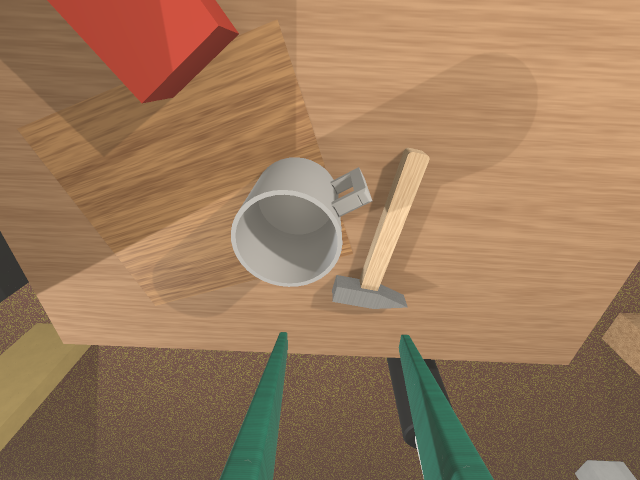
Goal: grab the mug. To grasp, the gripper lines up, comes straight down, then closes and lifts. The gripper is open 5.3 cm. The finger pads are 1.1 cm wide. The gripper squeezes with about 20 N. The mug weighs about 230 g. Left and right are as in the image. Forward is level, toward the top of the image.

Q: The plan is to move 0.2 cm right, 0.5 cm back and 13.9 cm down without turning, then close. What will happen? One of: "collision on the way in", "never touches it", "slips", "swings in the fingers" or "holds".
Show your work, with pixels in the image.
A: Open fingertips: [307, 219] and [367, 220]
Their height above the table: 4.1 cm
Way in: clear.
The fingers overlap it by 4.6 cm from their tips.
Width at the pads: 0.6 cm
Once gripped, the pads press on it about 10° from head-on.
Weight: about 230 g
Center of mass: [298, 211], 3.5 cm horizontally from the middle of where it's gripped
The pads can hold that.
Answer: holds

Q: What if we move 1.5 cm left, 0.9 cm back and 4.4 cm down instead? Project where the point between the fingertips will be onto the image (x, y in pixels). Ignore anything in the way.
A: [315, 294]

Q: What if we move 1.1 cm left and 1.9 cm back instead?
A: [321, 366]

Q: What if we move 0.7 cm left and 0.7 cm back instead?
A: [328, 350]

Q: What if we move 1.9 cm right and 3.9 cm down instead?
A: [373, 288]

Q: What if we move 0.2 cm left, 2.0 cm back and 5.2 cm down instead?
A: [335, 298]

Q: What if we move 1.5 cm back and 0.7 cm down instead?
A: [341, 350]

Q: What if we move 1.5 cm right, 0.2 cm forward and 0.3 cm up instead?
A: [377, 342]

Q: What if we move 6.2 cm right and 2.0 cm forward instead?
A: [487, 309]
